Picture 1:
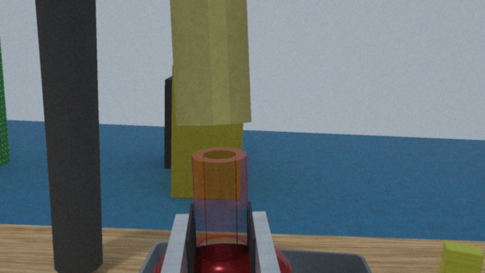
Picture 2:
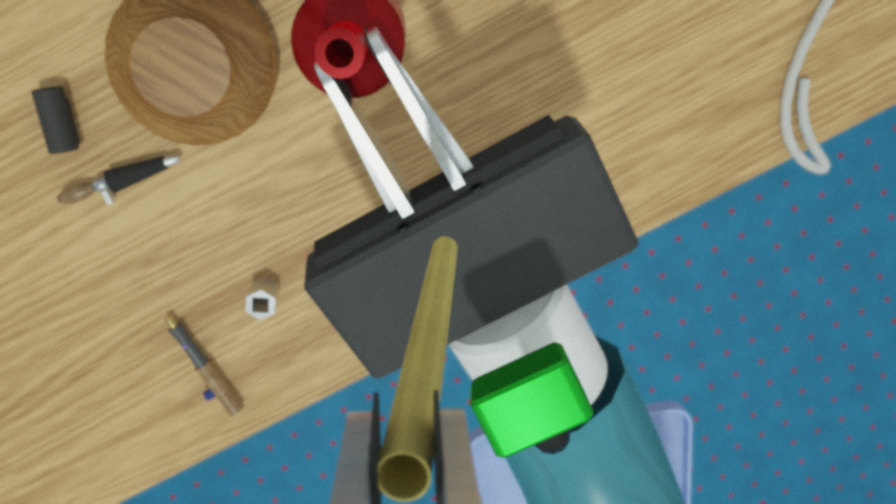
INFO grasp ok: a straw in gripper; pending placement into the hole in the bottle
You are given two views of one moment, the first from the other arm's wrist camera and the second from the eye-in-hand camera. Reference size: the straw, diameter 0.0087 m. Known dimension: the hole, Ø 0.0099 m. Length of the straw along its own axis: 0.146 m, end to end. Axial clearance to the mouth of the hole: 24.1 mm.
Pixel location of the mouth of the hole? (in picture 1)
[219, 154]
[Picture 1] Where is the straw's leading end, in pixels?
[214, 123]
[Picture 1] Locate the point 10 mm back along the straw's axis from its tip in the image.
[210, 35]
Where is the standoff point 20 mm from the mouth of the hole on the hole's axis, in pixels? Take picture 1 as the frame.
[217, 88]
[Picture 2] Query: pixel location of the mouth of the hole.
[339, 53]
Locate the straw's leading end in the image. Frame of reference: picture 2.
[444, 248]
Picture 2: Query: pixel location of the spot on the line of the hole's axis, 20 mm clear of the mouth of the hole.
[334, 60]
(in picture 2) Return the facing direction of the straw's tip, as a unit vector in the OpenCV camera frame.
[0.05, -0.24, 0.97]
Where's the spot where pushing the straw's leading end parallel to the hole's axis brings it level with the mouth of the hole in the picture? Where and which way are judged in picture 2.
[441, 225]
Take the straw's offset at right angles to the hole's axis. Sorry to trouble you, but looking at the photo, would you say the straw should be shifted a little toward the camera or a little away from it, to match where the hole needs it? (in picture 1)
away
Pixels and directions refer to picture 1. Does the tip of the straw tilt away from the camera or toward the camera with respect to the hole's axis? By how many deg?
toward, 8.8°
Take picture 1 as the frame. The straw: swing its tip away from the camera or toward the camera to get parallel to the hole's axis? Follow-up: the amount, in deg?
away, 8.8°
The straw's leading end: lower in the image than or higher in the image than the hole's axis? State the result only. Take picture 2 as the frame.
lower
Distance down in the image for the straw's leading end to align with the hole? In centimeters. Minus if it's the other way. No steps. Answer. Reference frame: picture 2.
-6.3
